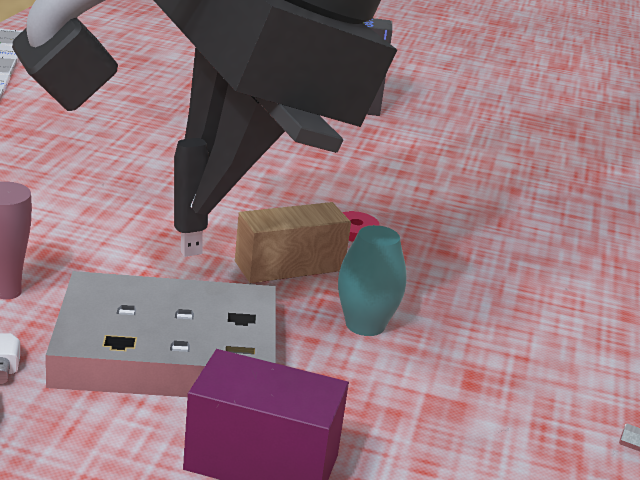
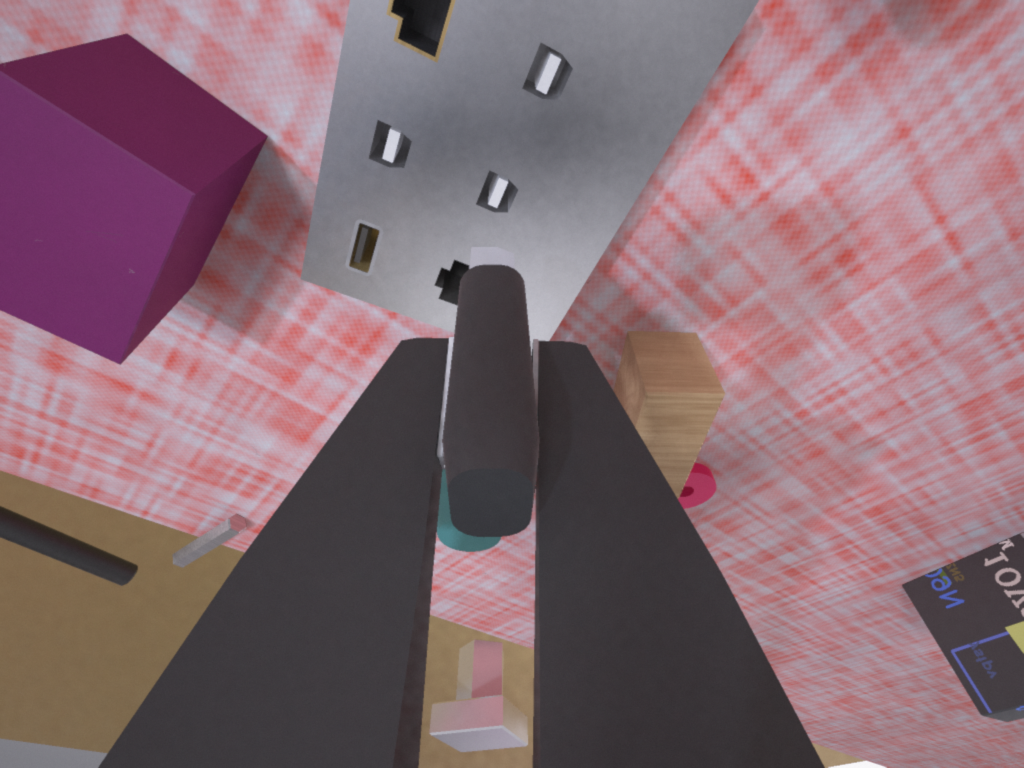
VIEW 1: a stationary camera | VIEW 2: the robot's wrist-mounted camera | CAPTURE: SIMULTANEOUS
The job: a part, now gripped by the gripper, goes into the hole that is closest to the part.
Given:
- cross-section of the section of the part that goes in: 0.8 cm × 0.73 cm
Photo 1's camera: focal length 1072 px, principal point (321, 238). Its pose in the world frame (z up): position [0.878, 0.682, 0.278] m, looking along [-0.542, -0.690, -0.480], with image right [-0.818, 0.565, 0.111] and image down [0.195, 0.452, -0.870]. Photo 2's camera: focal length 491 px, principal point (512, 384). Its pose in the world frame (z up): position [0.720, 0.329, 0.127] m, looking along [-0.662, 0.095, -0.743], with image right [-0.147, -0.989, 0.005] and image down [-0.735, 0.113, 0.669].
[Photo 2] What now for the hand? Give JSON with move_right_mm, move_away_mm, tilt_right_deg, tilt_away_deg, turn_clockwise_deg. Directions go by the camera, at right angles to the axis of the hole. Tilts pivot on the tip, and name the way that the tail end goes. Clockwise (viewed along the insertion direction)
{"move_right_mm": 0.3, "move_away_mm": -0.8, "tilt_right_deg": -1, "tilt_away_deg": 2, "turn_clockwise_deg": 23}
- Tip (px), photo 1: (190, 251)
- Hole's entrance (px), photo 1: (184, 314)
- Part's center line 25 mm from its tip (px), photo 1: (191, 199)
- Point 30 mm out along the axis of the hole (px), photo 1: (188, 255)
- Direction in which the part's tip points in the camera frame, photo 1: [-0.07, 0.88, 0.48]
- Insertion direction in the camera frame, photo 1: [-0.11, 0.87, 0.48]
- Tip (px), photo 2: (493, 267)
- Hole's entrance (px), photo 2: (497, 194)
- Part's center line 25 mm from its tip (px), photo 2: (492, 351)
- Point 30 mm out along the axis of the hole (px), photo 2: (495, 258)
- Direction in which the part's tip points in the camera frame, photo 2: [-0.03, -0.64, 0.77]
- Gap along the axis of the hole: 31.7 mm
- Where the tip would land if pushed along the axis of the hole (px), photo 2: (496, 198)
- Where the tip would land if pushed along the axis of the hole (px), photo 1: (186, 314)
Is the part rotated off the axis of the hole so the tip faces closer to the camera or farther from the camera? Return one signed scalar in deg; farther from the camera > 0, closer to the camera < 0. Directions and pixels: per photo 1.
0
